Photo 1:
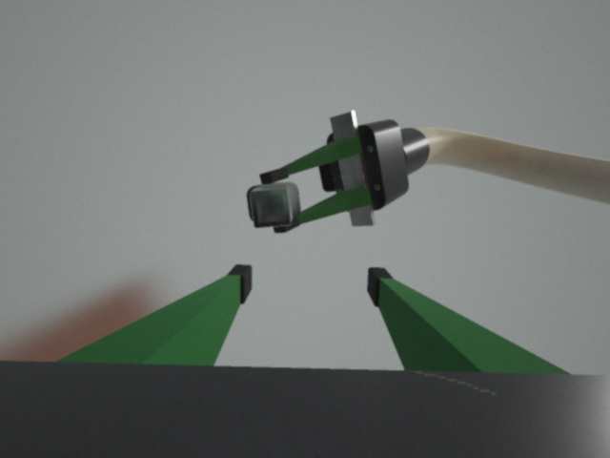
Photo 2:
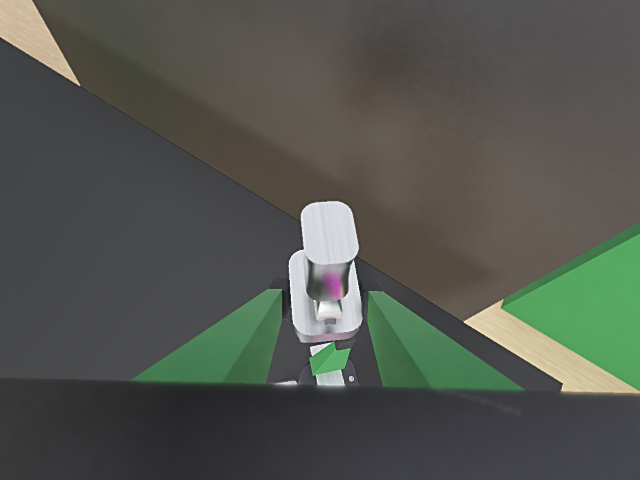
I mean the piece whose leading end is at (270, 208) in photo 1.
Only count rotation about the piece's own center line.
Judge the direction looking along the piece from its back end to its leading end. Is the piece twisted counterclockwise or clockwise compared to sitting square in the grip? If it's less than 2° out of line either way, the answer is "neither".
counterclockwise
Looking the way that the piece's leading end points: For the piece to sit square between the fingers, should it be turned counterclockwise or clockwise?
clockwise
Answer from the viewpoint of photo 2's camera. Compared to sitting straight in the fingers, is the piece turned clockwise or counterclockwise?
counterclockwise
